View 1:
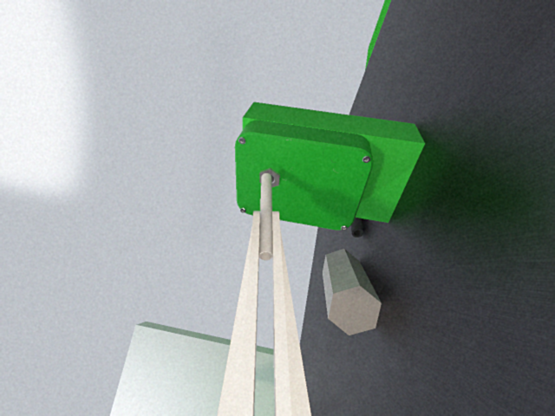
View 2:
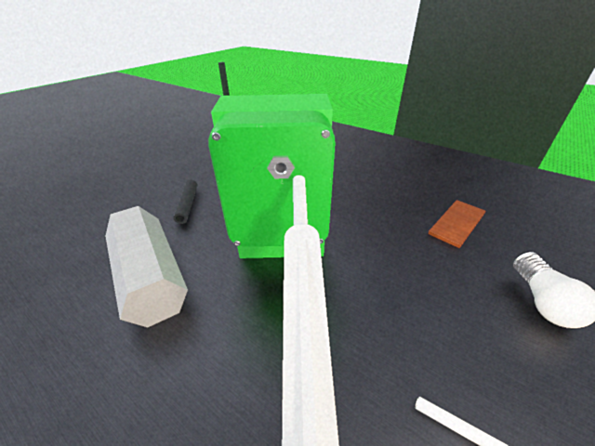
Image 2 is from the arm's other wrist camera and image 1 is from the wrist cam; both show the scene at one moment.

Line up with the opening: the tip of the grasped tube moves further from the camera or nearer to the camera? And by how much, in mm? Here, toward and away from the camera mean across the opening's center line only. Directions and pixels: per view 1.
9.3 mm further
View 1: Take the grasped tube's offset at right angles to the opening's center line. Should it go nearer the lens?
No
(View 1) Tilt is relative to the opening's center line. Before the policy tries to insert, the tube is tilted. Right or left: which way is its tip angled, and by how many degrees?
Left, 11 degrees
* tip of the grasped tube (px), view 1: (266, 177)
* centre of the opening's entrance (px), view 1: (269, 179)
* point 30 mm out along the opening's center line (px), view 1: (258, 208)
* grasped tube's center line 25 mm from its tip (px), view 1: (266, 204)
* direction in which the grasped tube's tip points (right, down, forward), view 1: [-0.03, -0.65, 0.76]
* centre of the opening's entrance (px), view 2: (280, 168)
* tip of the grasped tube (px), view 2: (298, 180)
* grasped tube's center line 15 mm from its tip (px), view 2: (299, 201)
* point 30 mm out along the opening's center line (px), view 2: (279, 199)
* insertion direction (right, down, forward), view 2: [-0.03, -0.63, 0.78]
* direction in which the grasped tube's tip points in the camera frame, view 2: [-0.02, -0.77, 0.64]
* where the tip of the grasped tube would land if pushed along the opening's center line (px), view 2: (298, 168)
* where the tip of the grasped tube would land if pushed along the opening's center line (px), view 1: (270, 166)
